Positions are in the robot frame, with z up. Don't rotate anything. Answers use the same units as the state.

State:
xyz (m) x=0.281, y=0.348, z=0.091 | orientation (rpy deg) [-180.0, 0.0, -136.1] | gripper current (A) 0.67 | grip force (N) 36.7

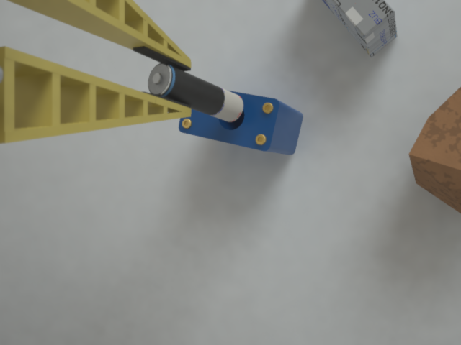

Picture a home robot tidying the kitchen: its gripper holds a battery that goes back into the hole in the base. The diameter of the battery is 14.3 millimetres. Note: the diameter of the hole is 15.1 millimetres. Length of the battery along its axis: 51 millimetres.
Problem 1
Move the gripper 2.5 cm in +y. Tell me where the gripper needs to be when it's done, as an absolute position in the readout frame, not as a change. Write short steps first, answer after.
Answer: Now at x=0.281, y=0.348, z=0.091
Move by x=0.000, y=0.025, z=0.000
x: 0.281 + 0.000 = 0.281
y: 0.348 + 0.025 = 0.373
z: 0.091 + 0.000 = 0.091
=> x=0.281, y=0.373, z=0.091
